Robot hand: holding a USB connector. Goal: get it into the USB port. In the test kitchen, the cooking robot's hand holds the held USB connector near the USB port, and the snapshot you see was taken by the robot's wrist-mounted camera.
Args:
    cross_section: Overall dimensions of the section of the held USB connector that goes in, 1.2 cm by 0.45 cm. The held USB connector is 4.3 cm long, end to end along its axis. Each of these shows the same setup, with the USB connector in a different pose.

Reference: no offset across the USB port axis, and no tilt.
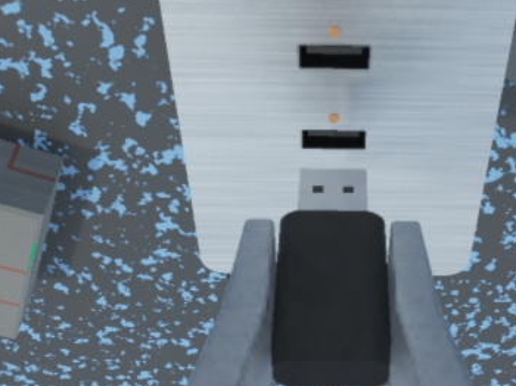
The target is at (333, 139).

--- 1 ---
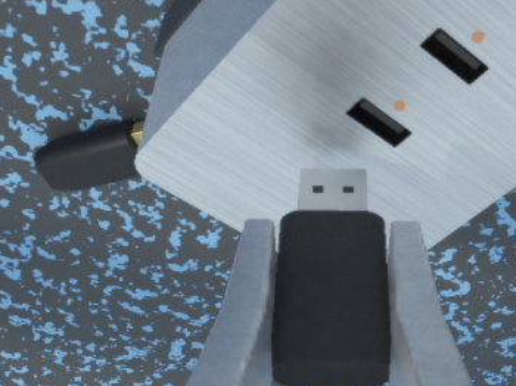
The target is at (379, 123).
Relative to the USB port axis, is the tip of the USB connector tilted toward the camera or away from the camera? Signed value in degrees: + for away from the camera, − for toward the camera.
0
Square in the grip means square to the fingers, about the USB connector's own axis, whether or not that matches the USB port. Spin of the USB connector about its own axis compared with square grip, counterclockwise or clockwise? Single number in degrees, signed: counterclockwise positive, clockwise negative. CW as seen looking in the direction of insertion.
0

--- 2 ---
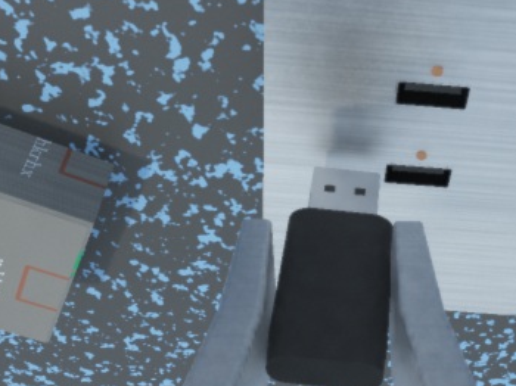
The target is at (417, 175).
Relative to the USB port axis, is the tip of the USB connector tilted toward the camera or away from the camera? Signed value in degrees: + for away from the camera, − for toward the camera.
0
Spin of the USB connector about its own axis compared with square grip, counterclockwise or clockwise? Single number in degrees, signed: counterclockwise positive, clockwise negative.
-3

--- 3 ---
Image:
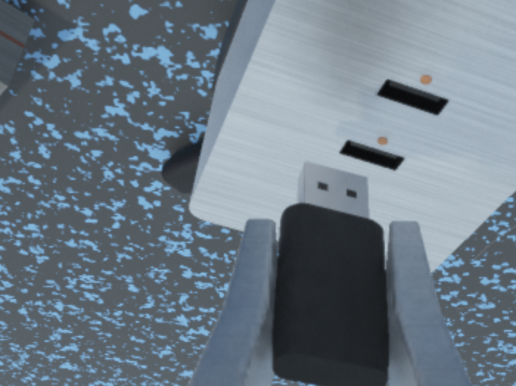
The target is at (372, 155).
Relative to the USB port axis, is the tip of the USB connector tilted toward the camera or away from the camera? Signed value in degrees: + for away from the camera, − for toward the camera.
+11
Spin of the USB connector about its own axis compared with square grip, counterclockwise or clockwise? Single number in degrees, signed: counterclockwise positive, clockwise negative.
-18

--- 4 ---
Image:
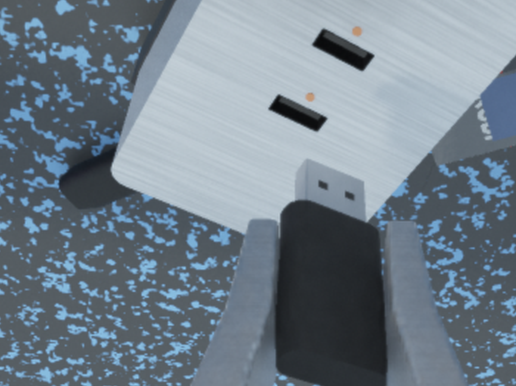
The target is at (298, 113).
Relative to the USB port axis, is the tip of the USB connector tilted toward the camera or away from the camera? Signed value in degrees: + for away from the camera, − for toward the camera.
-1
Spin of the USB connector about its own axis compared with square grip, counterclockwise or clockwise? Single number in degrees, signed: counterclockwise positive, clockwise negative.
-29

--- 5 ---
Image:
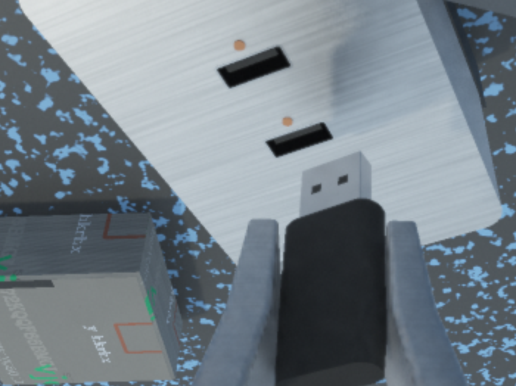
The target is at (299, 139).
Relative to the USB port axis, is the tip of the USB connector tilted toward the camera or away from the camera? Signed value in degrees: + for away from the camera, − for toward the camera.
-3
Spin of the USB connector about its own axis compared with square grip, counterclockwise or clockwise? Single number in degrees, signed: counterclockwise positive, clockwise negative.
+30

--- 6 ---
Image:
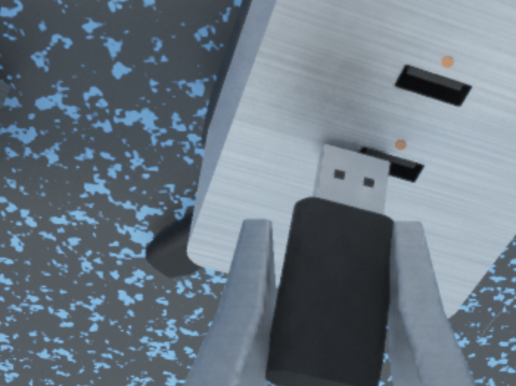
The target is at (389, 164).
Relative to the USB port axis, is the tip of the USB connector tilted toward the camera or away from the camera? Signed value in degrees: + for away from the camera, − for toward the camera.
-13
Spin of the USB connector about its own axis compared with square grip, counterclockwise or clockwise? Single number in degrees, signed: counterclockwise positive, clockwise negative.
-15

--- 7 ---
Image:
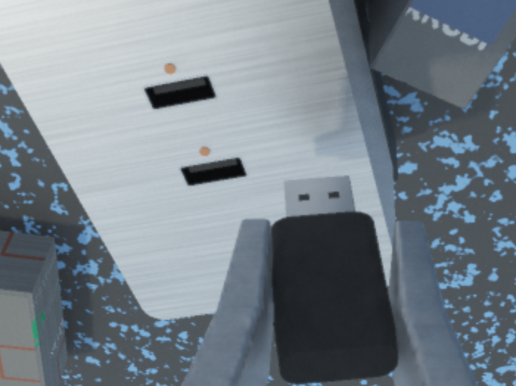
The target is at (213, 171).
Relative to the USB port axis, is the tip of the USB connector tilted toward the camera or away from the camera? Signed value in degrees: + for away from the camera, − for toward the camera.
+3
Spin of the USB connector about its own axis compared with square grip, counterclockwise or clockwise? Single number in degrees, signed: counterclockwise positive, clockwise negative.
+2
